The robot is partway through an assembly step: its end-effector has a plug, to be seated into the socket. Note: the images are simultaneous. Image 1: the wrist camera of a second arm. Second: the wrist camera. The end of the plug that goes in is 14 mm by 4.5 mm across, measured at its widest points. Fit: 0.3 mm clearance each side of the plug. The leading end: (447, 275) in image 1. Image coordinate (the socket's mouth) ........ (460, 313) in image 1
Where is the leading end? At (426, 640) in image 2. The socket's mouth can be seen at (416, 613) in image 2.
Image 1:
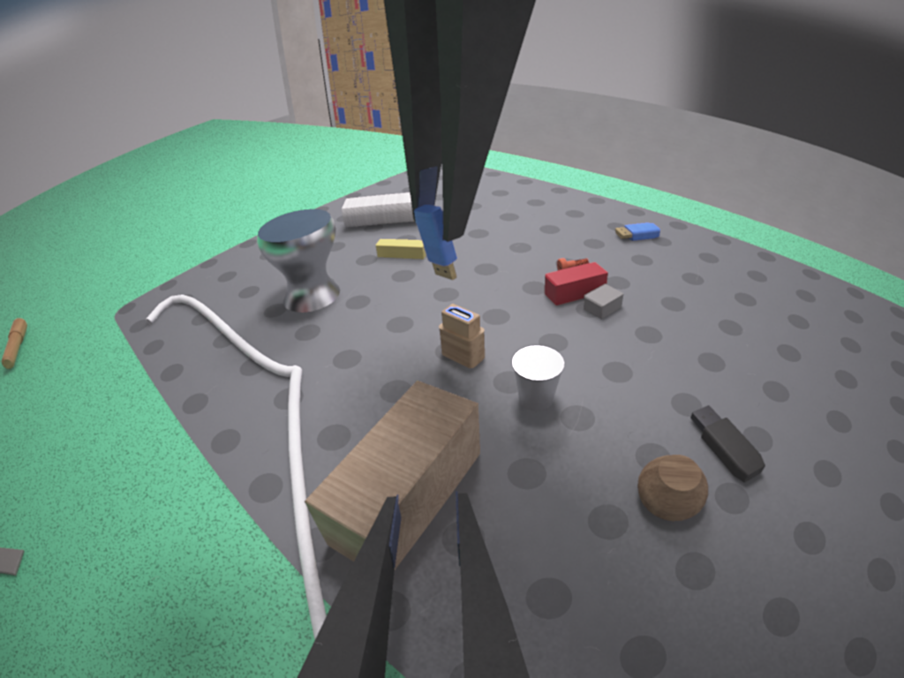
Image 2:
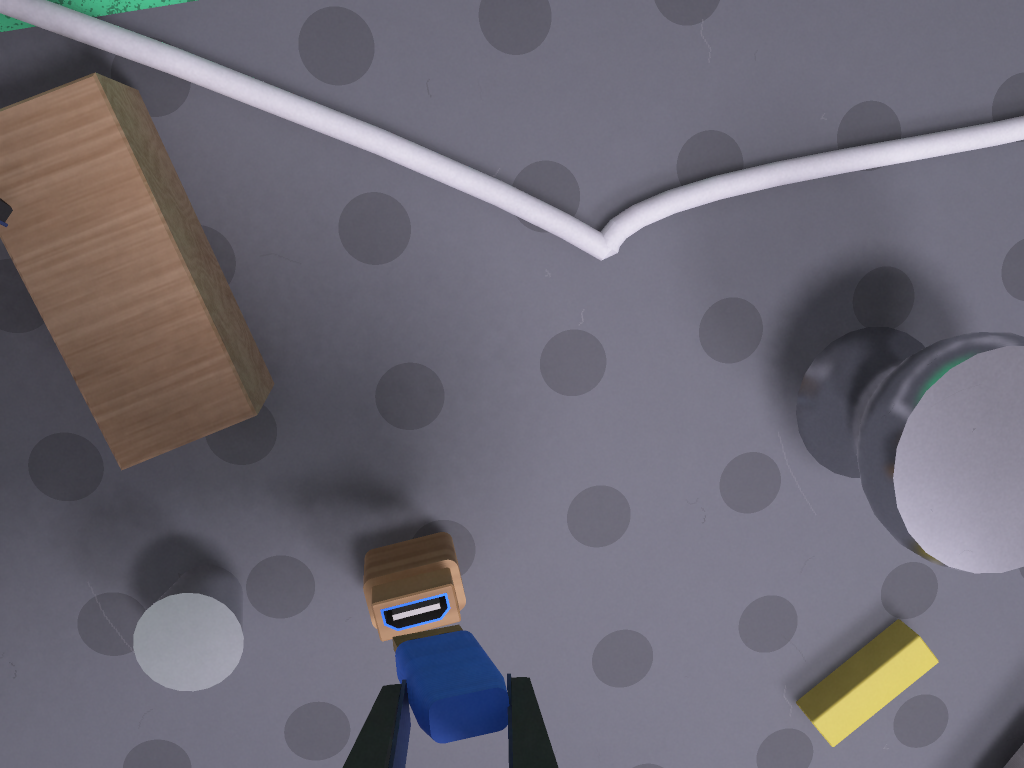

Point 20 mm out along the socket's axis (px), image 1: (458, 280)
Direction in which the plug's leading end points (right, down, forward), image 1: [0.25, 0.79, 0.56]
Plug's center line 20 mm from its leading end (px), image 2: (448, 677)
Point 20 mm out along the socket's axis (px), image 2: (420, 654)
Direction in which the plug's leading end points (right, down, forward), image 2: [-0.29, -0.08, 0.95]
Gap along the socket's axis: 24.7 mm
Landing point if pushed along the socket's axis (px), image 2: (421, 590)
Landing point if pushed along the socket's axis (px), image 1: (450, 316)

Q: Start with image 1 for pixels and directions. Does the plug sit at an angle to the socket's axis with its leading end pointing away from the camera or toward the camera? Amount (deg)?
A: Toward, 3.4°

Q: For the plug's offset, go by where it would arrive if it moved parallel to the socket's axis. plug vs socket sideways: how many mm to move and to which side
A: 5.3 mm, right

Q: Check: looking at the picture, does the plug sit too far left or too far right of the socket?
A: Too far left

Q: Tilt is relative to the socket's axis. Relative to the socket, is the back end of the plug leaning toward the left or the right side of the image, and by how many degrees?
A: Toward the left side, 10.6 degrees

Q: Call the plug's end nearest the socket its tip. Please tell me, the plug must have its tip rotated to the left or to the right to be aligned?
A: To the left.

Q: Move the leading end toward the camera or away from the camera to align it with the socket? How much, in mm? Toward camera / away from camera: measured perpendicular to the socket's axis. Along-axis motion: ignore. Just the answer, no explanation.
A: Away, 2.2 mm

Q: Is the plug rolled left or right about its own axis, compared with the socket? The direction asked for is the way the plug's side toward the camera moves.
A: Left

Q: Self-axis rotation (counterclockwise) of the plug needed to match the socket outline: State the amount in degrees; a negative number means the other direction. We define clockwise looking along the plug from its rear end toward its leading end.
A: 8.4

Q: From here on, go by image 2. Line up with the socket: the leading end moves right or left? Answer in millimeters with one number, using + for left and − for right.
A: 1.7

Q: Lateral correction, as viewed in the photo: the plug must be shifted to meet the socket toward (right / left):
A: Left

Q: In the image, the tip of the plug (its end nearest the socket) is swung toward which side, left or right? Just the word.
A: left

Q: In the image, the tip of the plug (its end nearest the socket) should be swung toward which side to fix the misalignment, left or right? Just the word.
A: right
